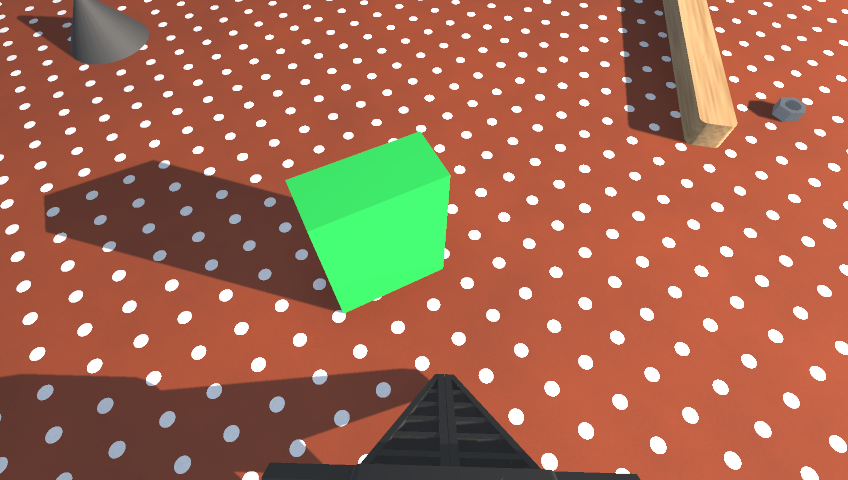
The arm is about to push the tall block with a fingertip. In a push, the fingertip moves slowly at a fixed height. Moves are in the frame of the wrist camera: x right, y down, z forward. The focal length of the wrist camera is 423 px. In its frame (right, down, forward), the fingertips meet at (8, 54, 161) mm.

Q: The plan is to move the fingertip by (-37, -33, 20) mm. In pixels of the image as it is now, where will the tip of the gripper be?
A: (354, 291)

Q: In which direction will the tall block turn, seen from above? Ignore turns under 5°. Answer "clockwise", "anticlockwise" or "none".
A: clockwise

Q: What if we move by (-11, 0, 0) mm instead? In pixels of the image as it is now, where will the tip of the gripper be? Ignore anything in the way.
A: (416, 383)
